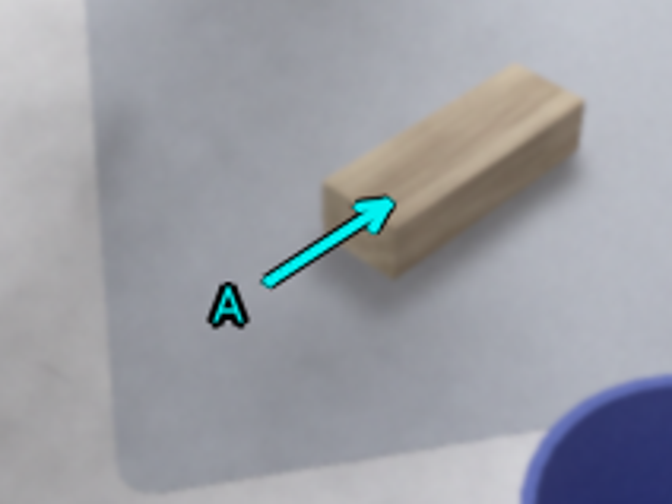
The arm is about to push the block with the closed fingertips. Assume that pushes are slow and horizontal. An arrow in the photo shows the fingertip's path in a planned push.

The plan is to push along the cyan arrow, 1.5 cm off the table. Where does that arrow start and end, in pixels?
From (268, 281) to (387, 203)

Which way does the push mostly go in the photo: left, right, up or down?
right

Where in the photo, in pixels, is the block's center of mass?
(458, 164)

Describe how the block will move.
It slides along with almost no turn.
